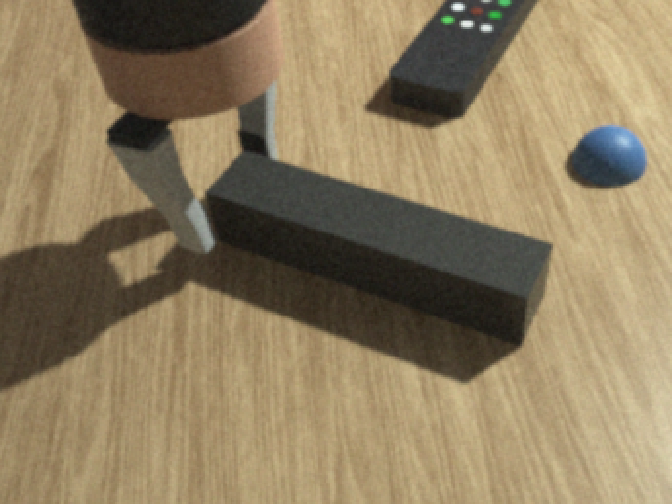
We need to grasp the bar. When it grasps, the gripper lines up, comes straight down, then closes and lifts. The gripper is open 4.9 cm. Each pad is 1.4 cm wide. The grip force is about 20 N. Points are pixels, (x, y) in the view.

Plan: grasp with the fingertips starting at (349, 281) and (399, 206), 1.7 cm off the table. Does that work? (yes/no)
yes
